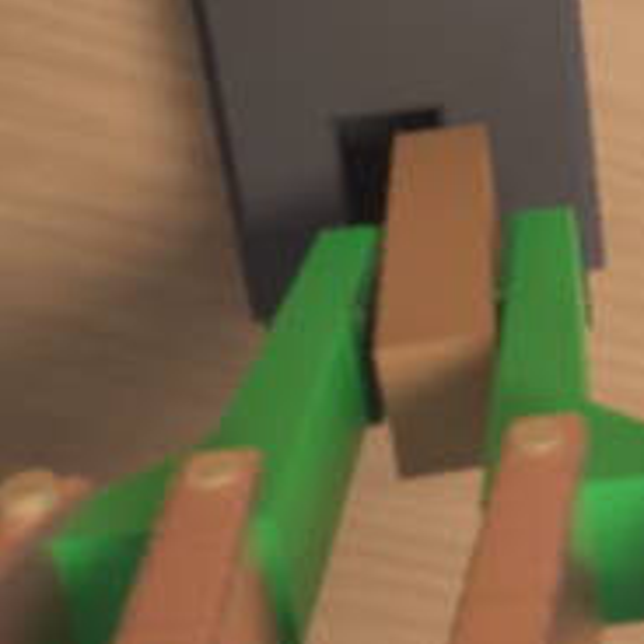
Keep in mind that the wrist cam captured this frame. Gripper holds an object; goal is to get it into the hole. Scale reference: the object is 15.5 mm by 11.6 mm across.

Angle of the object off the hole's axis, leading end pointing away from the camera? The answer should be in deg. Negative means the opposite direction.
-1

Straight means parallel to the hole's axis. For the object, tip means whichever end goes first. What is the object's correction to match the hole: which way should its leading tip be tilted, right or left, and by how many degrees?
Left, 3 degrees

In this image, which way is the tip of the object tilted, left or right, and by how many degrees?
Right, 3 degrees

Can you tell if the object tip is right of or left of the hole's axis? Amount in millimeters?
6.8 mm right

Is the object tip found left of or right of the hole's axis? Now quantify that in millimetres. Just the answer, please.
6.8 mm right

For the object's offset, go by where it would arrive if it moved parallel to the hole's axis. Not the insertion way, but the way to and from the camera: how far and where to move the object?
1.2 mm closer to the camera

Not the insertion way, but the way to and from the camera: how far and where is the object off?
1.2 mm too far from the camera

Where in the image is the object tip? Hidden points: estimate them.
[447, 182]

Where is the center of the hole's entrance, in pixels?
[395, 177]

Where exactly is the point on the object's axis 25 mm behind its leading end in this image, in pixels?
[447, 266]

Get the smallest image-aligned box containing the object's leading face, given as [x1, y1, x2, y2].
[395, 124, 498, 239]

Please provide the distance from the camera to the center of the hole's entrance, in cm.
20.7 cm

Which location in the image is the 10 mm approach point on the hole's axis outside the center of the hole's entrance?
[396, 206]

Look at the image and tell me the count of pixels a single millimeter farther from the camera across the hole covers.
6.9

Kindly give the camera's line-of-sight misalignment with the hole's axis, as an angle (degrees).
22

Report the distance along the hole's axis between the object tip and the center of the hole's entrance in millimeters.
0.6 mm

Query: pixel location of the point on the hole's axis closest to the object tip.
[395, 179]

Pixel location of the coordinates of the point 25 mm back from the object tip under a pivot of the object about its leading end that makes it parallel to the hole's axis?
[458, 260]

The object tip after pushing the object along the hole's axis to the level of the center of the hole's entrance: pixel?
[447, 180]
